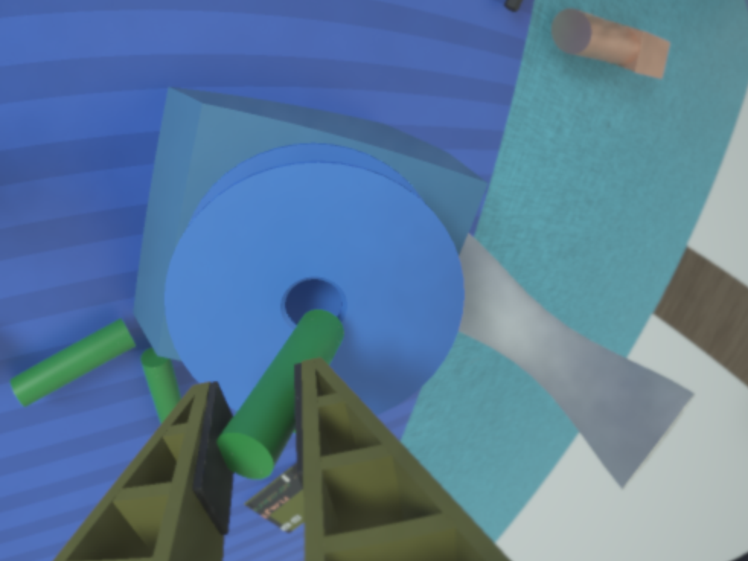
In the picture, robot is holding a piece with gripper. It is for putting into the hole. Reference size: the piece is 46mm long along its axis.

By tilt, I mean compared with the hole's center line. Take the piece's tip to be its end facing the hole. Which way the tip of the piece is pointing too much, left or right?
It points too much to the right.
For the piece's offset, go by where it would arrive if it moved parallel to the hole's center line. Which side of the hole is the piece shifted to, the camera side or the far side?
The far side, 5 mm.
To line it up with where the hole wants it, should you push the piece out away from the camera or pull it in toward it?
Pull in
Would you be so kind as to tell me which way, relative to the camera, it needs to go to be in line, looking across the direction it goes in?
Toward the camera
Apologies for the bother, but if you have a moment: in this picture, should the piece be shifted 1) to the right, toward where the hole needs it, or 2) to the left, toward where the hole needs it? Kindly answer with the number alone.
2
